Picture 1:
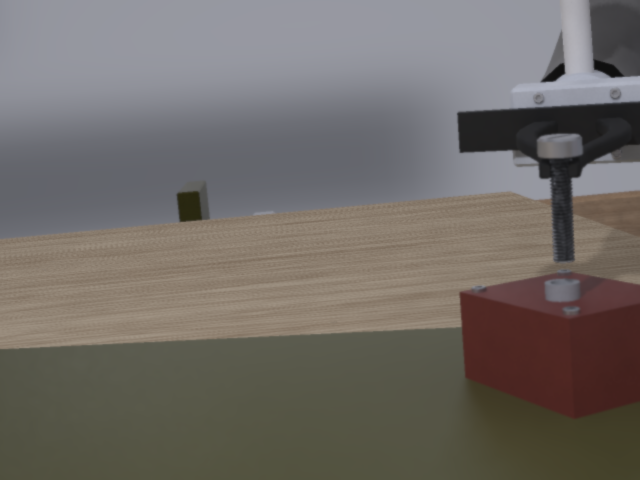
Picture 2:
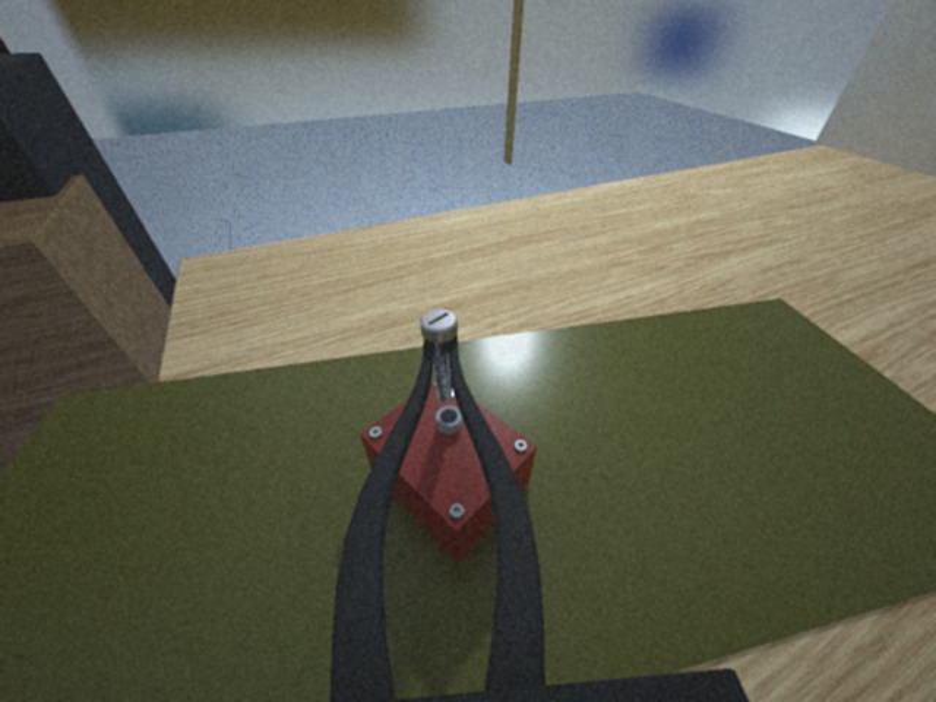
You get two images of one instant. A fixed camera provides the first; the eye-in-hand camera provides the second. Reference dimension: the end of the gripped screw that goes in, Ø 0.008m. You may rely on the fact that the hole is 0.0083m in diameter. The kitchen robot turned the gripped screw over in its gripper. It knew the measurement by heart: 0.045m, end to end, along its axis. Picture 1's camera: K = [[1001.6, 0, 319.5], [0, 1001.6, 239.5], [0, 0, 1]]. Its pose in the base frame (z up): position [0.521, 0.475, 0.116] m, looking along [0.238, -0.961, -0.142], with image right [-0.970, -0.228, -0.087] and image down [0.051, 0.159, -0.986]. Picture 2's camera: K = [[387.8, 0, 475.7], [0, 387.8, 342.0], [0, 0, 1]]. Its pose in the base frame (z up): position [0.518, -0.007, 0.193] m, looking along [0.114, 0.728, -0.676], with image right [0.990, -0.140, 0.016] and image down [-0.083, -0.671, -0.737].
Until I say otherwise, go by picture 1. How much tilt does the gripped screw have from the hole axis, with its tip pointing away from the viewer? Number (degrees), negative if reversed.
4
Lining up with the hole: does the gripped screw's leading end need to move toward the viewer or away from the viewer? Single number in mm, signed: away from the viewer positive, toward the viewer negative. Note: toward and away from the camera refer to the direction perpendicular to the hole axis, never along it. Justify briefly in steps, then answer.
Picture 1: tip at [563, 260], hole at [562, 282]
Picture 2: tip at [445, 396], hole at [448, 415]
Let g be the gap along the axis, d the offset away from picture 1's camera, and s the offset to the right in picture 1
s ≈ 1.0 mm
In picture 1 it looks 7.6 mm out along the axis: 0.98 g + 0.2 d = 7.6
In picture 2 it looks 9.2 mm out along the axis: 0.6 g - 0.8 d - 0.04 s = 9.2
Solving: g = 8.8 mm, d = -5.0 mm
=> 5.0
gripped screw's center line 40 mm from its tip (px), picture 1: [559, 149]
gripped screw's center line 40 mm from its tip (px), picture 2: [439, 328]
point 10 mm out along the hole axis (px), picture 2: [448, 402]
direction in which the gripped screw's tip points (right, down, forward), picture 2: [0.01, 0.78, 0.62]
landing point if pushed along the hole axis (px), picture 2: [445, 407]
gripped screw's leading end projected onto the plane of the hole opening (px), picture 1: [565, 284]
